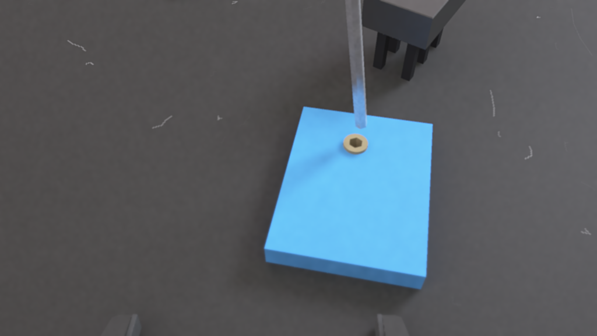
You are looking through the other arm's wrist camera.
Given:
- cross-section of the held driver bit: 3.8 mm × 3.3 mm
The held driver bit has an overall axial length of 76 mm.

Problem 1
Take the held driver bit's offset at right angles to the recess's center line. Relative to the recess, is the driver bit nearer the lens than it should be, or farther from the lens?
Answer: Farther

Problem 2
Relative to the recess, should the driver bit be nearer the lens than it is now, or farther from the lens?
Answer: Nearer

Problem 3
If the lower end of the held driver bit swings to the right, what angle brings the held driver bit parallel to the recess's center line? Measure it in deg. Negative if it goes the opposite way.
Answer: -8

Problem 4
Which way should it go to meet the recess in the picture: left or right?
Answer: Left

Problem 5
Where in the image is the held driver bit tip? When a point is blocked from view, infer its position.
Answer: x=361, y=125

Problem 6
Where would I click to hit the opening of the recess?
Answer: x=355, y=142

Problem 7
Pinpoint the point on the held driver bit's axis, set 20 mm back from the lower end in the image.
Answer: x=357, y=74

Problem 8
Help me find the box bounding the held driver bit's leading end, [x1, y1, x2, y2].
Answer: [355, 121, 366, 129]

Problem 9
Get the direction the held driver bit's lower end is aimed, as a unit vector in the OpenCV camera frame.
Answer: [0.14, 0.64, 0.75]

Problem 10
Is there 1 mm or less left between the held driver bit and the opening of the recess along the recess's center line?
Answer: No

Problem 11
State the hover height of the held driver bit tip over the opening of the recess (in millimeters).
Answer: 5

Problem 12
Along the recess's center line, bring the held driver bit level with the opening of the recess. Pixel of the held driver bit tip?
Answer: x=359, y=135

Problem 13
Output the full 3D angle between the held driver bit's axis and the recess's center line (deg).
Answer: 8
